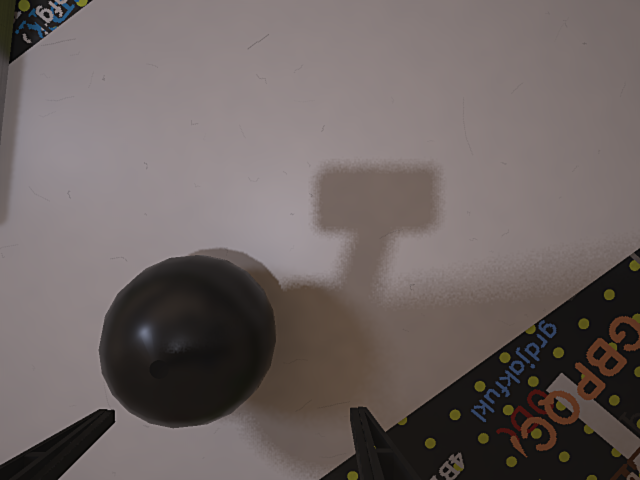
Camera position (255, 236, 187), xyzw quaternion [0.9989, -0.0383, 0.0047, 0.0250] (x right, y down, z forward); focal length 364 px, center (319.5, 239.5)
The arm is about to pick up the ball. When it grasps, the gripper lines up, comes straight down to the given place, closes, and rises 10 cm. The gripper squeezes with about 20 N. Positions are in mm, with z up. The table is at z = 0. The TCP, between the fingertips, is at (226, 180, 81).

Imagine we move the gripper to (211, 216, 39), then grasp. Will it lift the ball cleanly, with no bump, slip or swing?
No
